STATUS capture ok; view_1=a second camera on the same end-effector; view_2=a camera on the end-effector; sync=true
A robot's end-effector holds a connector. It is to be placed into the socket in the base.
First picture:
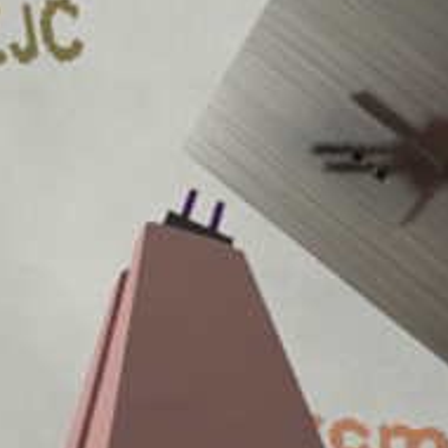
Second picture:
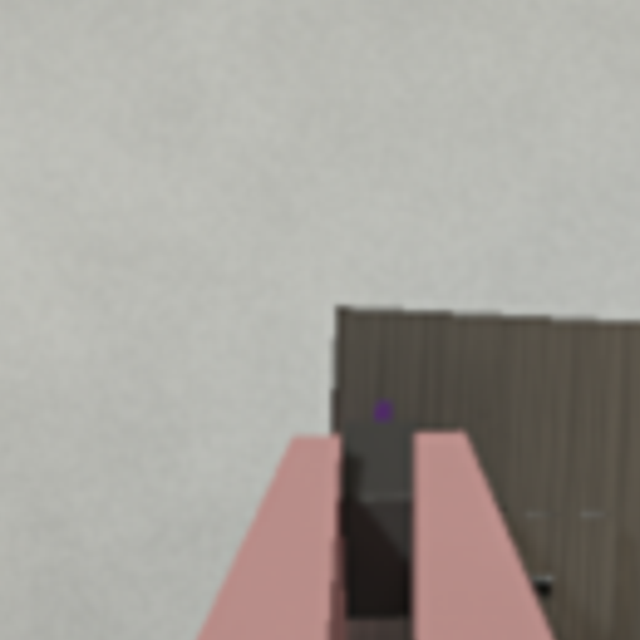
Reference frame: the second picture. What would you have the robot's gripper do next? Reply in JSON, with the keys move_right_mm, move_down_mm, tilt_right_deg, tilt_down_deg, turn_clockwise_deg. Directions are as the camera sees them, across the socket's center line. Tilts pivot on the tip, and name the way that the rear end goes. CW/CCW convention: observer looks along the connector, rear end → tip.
{"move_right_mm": 11.1, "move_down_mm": 12.9, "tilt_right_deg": 1, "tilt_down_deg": -20, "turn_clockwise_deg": 5}
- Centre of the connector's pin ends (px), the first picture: (206, 198)
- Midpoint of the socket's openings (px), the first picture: (368, 165)
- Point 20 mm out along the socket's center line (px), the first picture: (303, 225)
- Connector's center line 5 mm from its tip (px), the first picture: (199, 221)
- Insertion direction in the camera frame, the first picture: [0.54, -0.23, 0.81]
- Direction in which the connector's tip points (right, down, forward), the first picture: [0.25, -0.43, 0.87]
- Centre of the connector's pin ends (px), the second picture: (384, 433)
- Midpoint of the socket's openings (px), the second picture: (540, 613)
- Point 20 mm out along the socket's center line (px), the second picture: (564, 639)
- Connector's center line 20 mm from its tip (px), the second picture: (380, 552)
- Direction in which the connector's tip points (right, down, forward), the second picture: [-0.01, -0.37, 0.93]
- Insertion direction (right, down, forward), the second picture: [-0.03, -0.03, 1.00]
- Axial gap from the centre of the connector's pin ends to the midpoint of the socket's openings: 9.5 mm
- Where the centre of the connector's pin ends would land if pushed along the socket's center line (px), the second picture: (383, 432)
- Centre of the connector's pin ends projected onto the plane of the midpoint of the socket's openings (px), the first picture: (241, 173)
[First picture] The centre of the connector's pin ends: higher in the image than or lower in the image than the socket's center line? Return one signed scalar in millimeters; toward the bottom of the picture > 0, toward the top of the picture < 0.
4.3
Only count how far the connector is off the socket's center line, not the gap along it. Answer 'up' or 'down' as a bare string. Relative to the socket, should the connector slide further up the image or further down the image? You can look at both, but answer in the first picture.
up
